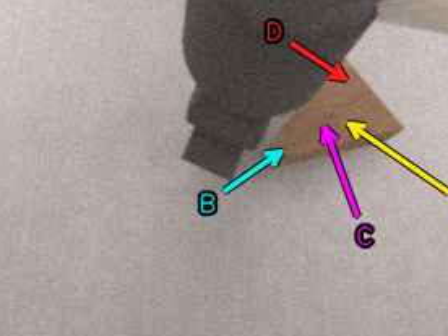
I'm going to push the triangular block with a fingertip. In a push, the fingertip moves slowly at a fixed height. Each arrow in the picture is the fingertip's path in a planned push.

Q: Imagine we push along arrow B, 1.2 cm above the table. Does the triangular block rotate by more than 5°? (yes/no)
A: no
